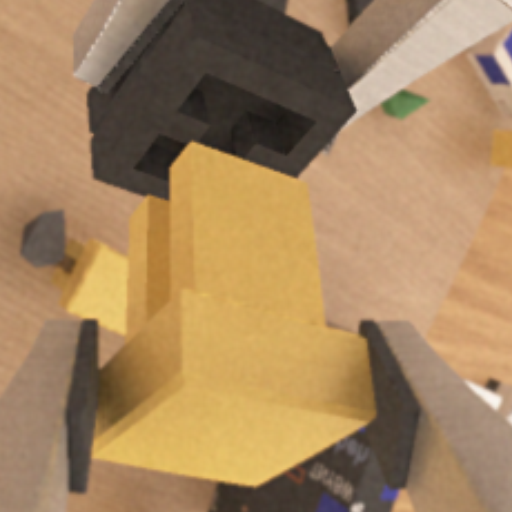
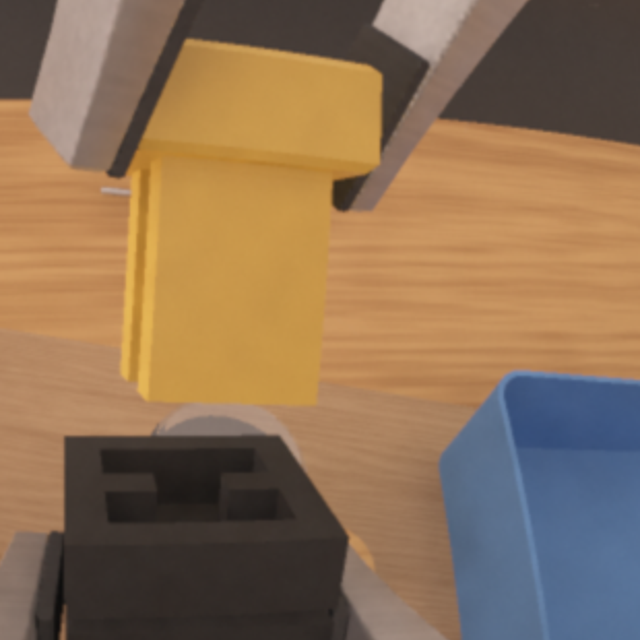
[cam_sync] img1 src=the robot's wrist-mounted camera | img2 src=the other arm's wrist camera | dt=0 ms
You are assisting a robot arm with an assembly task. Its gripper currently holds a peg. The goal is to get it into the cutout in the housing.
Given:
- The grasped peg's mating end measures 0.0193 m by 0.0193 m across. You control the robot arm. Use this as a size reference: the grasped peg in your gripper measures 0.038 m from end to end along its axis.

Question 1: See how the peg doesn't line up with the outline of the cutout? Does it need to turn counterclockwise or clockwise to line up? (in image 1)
clockwise

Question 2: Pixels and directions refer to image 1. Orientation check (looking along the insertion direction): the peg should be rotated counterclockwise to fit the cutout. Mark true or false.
False

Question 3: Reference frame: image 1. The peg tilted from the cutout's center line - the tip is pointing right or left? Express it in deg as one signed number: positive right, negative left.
7.8

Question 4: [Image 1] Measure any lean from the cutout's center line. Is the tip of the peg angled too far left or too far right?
Too far right

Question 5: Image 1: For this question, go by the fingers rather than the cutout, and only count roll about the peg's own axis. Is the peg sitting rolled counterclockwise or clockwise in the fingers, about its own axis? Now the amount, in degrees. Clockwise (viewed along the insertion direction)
clockwise, 26.3°

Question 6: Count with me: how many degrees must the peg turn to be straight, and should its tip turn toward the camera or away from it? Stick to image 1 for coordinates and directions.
4.5 degrees, away from the camera.

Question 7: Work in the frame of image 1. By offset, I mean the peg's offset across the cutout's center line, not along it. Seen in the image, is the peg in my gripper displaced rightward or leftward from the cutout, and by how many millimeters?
Leftward, 3.1 mm

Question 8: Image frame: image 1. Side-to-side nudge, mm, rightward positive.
3.1 mm

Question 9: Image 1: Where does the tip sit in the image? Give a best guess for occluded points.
x=216, y=200

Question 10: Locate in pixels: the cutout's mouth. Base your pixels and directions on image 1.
x=225, y=145

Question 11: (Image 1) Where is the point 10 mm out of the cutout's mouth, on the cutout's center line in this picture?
x=236, y=189

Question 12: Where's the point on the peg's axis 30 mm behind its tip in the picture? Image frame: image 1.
x=224, y=384

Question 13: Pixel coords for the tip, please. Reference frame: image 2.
x=211, y=388

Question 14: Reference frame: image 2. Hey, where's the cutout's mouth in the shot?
x=190, y=481

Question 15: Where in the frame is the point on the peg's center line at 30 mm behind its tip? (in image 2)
x=226, y=139

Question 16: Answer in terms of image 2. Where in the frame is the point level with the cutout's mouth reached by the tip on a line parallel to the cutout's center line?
x=205, y=474

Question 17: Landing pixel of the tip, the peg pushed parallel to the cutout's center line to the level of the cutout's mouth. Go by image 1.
x=205, y=149

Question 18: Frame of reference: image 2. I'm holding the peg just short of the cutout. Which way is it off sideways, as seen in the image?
Right.
